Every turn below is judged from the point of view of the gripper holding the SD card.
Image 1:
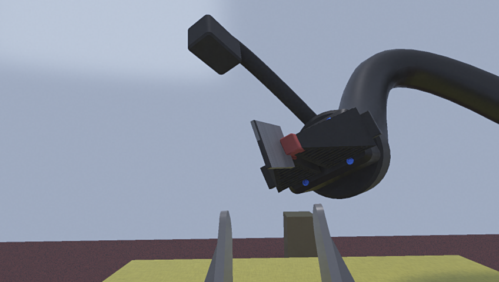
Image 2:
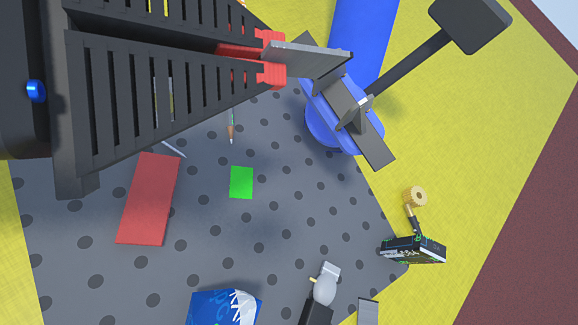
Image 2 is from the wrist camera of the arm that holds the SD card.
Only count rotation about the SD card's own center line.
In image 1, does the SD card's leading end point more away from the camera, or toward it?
toward
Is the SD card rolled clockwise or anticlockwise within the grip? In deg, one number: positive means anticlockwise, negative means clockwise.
+5
